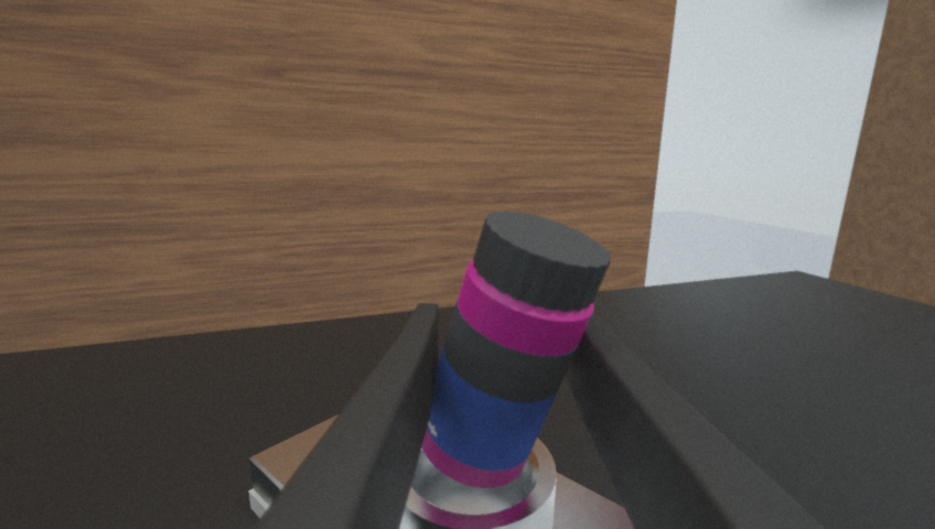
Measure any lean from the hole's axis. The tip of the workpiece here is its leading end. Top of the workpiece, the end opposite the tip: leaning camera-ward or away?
Camera-ward
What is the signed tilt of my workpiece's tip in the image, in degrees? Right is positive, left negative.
-14.9°
